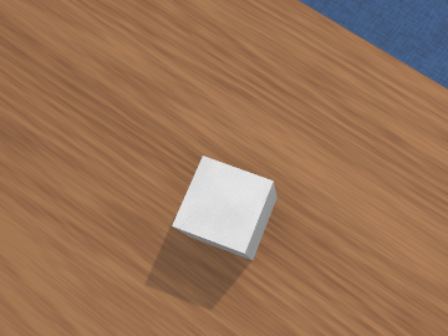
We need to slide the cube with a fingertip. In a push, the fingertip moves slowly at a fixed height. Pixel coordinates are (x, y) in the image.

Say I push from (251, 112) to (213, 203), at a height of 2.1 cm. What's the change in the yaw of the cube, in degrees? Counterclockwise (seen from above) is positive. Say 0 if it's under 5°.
20
